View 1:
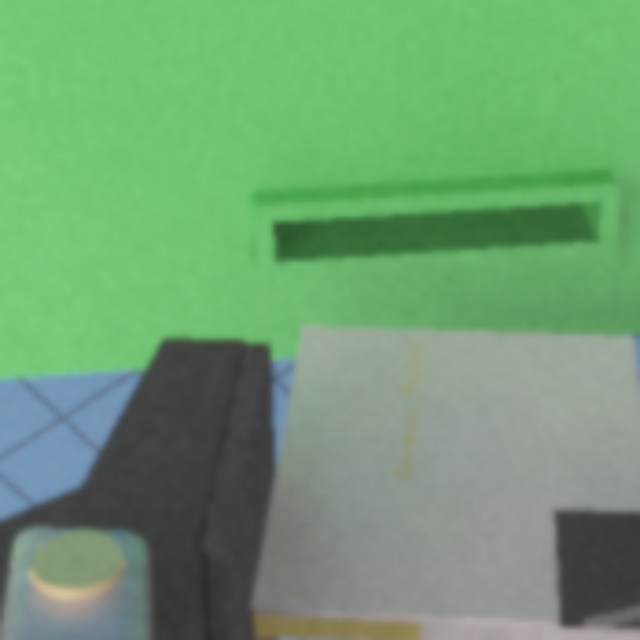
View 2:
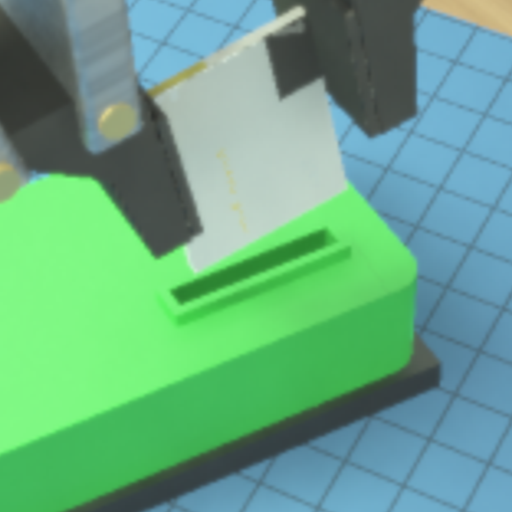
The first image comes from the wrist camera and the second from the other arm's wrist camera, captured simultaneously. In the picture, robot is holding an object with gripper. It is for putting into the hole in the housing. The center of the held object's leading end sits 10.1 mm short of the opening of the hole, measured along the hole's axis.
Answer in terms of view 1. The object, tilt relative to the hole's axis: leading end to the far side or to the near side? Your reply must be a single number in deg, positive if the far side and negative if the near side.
+5
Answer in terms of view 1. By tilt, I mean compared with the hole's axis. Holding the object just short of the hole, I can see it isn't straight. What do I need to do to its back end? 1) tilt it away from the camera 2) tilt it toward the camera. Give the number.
1
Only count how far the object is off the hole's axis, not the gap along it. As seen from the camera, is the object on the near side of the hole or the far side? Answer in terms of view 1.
far
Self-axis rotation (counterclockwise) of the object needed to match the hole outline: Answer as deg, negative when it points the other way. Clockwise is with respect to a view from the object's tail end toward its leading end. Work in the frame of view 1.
0
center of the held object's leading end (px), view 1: (466, 342)
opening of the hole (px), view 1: (438, 232)
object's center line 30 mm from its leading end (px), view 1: (460, 612)
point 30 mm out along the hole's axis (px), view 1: (516, 466)
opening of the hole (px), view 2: (254, 265)
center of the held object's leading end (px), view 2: (268, 227)
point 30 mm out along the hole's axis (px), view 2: (250, 100)
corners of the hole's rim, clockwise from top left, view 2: (167, 289), (326, 226), (339, 241), (179, 305)
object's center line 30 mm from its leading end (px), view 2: (223, 66)
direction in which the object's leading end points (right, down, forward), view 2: [0.26, 0.57, 0.78]
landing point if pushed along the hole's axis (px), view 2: (269, 280)
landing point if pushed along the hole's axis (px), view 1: (443, 272)
